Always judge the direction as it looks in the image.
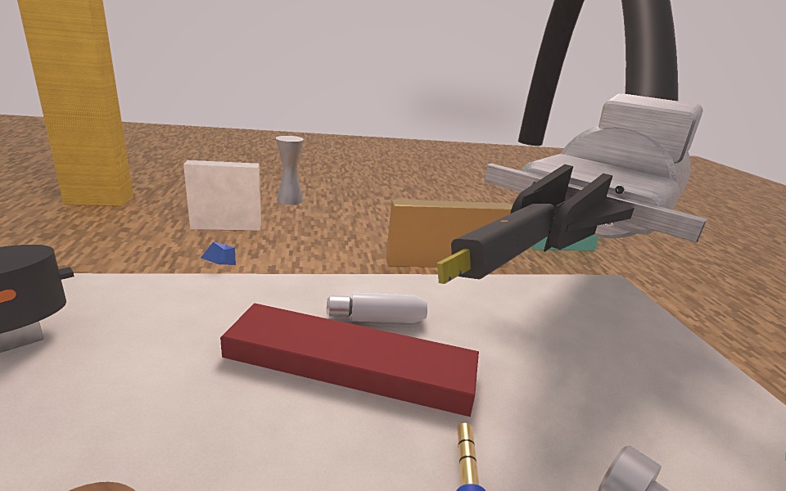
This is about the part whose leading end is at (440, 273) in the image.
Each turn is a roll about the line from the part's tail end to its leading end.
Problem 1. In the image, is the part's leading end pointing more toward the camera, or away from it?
toward

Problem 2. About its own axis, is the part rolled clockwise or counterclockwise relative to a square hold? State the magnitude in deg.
counterclockwise, 15°
